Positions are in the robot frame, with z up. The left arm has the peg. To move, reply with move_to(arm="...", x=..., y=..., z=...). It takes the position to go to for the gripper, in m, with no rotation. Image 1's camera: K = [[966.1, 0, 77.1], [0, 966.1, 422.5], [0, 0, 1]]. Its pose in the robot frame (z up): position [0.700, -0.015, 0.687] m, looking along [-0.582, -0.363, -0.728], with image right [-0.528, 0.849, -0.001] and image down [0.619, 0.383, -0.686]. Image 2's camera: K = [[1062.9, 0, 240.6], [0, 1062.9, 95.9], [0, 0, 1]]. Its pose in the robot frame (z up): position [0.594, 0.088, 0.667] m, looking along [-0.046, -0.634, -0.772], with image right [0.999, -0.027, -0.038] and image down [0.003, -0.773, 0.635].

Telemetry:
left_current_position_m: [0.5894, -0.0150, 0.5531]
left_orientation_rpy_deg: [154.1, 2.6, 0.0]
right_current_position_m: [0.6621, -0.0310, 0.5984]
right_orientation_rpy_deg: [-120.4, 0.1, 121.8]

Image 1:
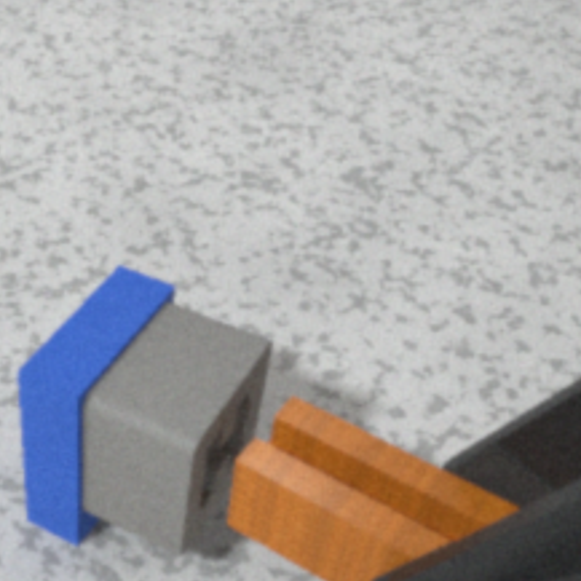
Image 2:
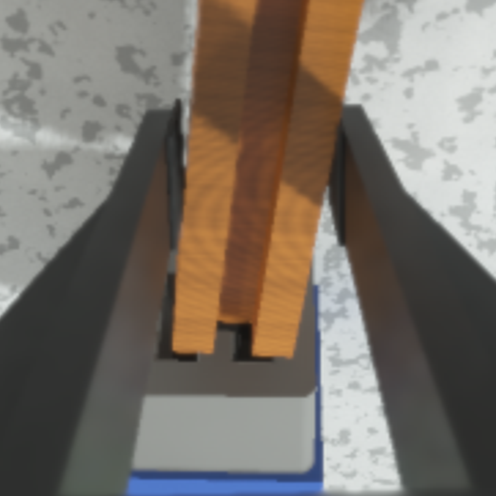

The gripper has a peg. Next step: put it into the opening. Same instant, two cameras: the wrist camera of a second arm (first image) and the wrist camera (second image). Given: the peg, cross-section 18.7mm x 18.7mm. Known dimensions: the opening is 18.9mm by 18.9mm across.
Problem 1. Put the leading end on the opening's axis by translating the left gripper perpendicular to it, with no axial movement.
move_to(arm="left", x=0.5865, y=-0.0150, z=0.5486)
